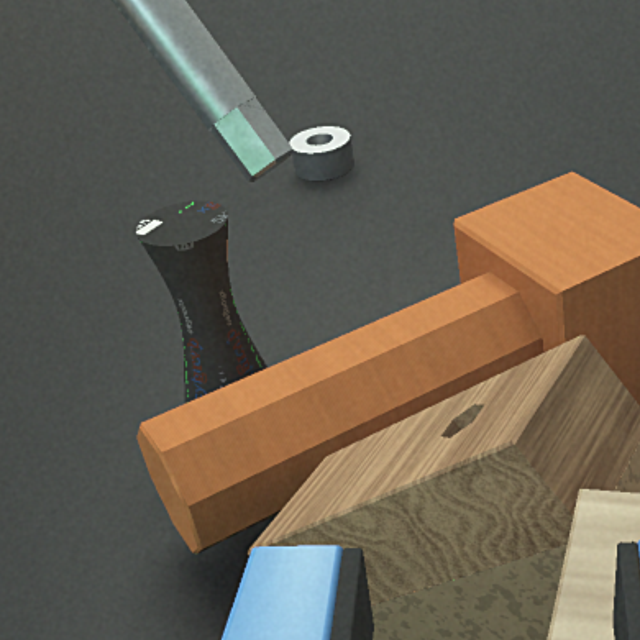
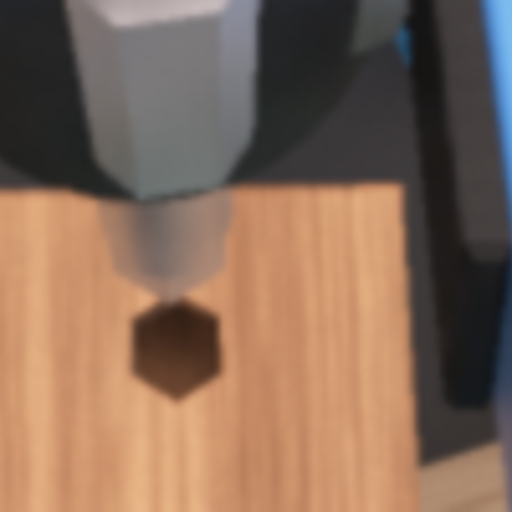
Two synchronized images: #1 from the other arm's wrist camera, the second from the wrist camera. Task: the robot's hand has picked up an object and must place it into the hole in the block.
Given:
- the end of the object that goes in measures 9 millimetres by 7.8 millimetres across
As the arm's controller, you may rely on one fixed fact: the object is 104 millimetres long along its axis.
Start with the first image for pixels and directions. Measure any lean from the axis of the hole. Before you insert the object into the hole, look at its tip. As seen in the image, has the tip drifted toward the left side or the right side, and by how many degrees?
The left side, 3 degrees

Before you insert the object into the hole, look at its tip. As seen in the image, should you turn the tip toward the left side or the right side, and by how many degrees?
The right side, 3 degrees

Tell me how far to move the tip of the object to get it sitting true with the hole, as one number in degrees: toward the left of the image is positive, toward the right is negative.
-3°

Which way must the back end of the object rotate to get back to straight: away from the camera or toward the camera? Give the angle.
Toward the camera, 3°

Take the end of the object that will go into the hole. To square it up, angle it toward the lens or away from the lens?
Away from the lens

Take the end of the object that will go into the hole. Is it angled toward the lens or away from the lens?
Toward the lens

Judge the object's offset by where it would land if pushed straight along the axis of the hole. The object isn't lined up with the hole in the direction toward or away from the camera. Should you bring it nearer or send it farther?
Nearer

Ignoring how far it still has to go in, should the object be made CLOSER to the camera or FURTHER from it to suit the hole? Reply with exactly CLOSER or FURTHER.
CLOSER

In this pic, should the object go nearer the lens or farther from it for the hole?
Nearer

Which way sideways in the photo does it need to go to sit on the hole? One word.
left

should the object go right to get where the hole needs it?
no

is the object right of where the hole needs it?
yes
